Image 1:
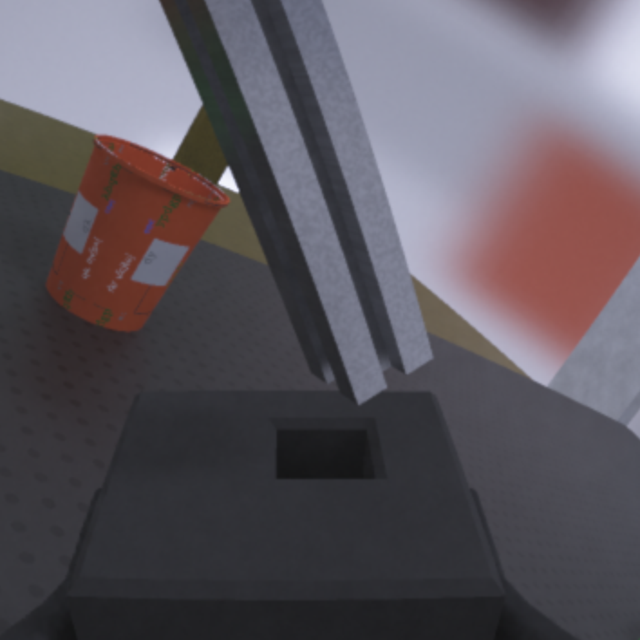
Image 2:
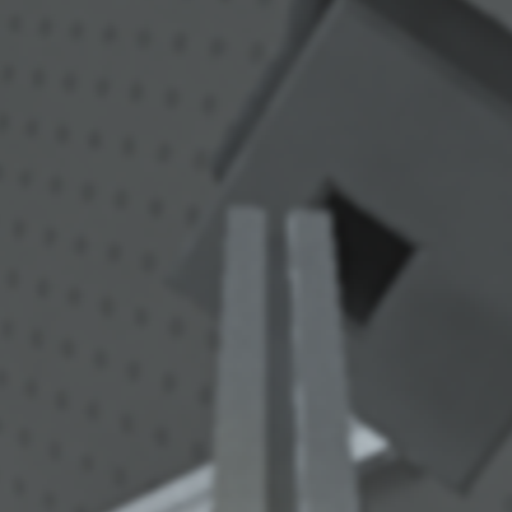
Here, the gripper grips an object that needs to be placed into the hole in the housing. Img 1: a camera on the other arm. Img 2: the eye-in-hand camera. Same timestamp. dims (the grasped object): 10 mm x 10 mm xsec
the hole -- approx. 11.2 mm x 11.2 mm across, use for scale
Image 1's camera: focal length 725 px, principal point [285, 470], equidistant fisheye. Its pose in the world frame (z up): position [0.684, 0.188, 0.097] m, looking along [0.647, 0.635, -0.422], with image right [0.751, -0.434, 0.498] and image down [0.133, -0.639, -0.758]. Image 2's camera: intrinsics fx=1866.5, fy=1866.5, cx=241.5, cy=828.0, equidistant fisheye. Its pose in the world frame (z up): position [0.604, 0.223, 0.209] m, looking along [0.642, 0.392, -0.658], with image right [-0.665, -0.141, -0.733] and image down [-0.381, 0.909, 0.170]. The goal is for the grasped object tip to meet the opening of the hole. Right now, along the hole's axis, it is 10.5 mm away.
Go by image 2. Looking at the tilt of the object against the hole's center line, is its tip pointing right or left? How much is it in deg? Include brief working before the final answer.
Tip at [276, 255]
50 mm back along its center line: [279, 463]
If it were straight, that would be at [66, 395]
The difference has a component of 198.9 px right
At about 12.07 px/mm, that's 198.9 / 12.07 = 16.5 mm
Its rear end leans asin(16.5 / 50) = 19° that way, so its tip points left
=> Left, 19 degrees

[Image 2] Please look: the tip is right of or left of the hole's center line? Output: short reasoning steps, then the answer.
Tip at [276, 255], hole at [345, 260]
Gap along the axis ≈ 10.5 mm
Pushed straight in, it lands at [308, 234]
Its miss has a component of 37.4 px left
Scale that way ≈ 9.05 px/mm
Offset = 37.4 / 9.05 = 4.1 mm
=> Left

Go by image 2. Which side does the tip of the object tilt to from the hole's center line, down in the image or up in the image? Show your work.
Tip at [276, 255]
50 mm back along its center line: [279, 463]
If it were straight, that would be at [66, 395]
The difference has a component of 57.0 px down in the image
At about 12.17 px/mm, that's 57.0 / 12.17 = 4.7 mm
Its rear end leans asin(4.7 / 50) = 5° that way, so its tip points up in the image
=> Up

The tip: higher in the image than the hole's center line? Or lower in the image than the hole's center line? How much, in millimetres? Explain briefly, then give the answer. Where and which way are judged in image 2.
Tip at [276, 255], hole at [345, 260]
Gap along the axis ≈ 10.5 mm
Pushed straight in, it lands at [308, 234]
Its miss has a component of 22.5 px up in the image
Scale that way ≈ 9.07 px/mm
Offset = 22.5 / 9.07 = 2.5 mm
=> Higher, 2.5 mm

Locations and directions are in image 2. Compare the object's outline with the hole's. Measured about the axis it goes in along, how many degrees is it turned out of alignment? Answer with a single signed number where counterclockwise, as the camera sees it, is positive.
+28 degrees

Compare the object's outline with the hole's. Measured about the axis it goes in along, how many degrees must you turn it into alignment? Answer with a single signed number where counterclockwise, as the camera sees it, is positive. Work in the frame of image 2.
-28 degrees

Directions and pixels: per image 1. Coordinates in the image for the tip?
[370, 365]

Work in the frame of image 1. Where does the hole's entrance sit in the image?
[323, 446]

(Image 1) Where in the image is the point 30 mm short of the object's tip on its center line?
[278, 104]

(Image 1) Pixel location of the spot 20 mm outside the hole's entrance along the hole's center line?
[328, 282]

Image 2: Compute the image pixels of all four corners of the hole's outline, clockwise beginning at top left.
[329, 189], [416, 250], [361, 331], [276, 271]

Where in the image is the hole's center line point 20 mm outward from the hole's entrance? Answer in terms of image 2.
[284, 305]

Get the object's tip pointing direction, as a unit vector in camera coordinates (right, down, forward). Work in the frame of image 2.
[0.01, -0.59, 0.81]

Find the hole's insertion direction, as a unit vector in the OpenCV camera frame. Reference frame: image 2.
[0.34, -0.48, 0.81]

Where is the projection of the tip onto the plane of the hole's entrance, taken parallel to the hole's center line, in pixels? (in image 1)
[365, 446]

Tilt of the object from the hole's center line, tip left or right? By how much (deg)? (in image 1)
Right, 19 degrees

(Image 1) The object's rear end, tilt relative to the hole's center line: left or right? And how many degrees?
Left, 19 degrees
